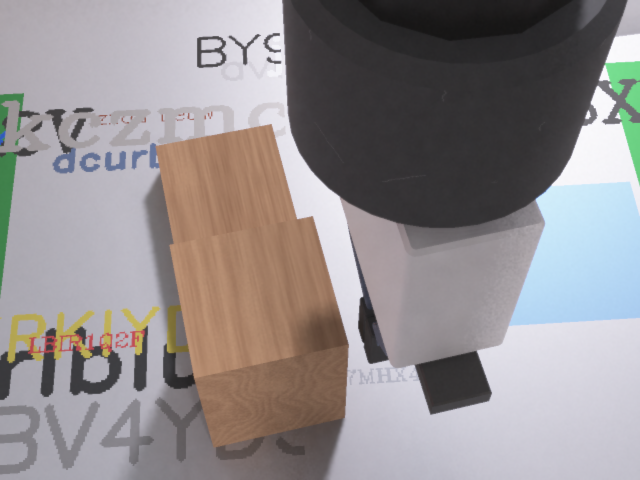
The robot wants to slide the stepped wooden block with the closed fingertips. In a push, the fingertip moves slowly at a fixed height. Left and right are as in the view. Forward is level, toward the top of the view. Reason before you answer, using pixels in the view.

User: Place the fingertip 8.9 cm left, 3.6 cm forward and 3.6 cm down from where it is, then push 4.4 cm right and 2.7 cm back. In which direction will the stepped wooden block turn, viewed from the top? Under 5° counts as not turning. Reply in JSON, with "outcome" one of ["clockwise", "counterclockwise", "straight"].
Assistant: Center of mass: (252, 298)
Path: (136, 289) to (259, 359)
Looking along the push, its line passes 1.3 cm right of the center of mass.
Pushing on the right turns it counterclockwise.
Answer: {"outcome": "counterclockwise"}
